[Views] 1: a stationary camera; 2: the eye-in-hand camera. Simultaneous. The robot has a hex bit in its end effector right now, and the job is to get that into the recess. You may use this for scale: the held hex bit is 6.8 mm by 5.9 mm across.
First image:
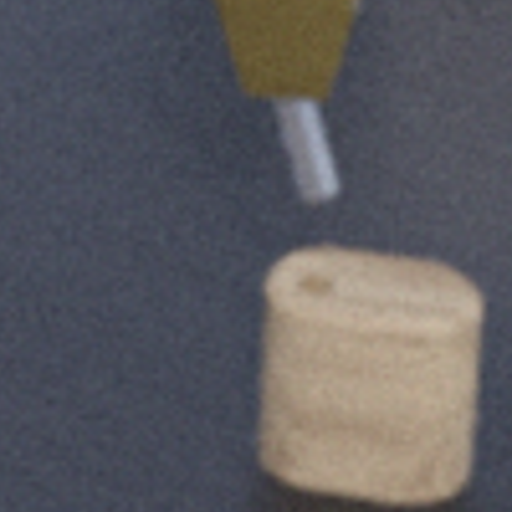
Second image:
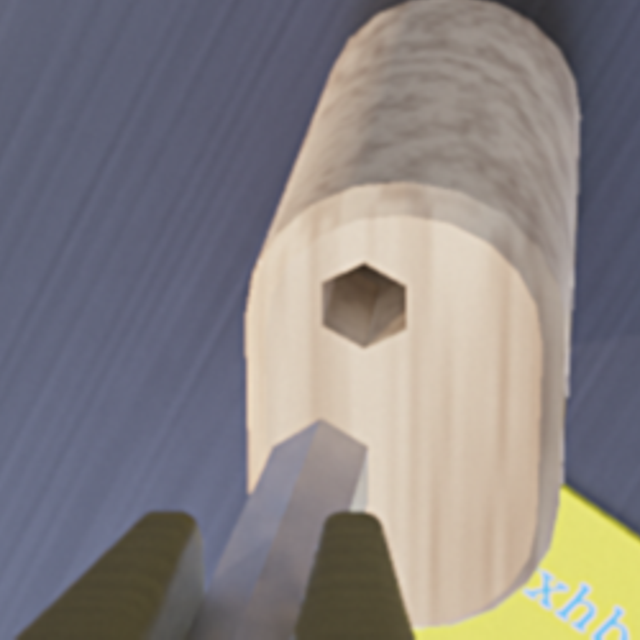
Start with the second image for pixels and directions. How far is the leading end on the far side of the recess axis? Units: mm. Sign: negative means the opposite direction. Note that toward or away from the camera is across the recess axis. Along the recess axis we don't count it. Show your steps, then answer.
The second image: leading end at (321, 472), recess at (364, 305)
The first image: leading end at (319, 194), recess at (314, 284)
Let g be the gap along the axis, d the offset away from the second image's camera, and s the offset to the right in the second image
s ≈ 0.1 mm
In the second image it looks 9.9 mm out along the axis: 0.56 g + 0.83 d = 9.9
In the first image it looks 15.4 mm out along the axis: 0.85 g - 0.2 d + 0.48 s = 15.4
Solving: g = 18.0 mm, d = -0.2 mm
=> -0.2
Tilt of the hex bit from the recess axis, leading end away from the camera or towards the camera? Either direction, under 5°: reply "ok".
Away
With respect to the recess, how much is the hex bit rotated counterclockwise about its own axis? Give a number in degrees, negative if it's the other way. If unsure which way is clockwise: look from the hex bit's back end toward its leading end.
1
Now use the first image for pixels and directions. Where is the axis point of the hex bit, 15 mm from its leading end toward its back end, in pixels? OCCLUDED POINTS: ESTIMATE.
(297, 116)
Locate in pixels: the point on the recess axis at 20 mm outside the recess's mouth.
(319, 184)
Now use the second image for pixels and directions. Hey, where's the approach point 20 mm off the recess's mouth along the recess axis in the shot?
(313, 495)
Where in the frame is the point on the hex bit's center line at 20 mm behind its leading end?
(268, 619)
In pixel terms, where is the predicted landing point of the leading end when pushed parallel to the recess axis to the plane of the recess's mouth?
(365, 305)
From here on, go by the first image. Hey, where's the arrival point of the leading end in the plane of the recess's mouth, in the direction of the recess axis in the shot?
(314, 284)
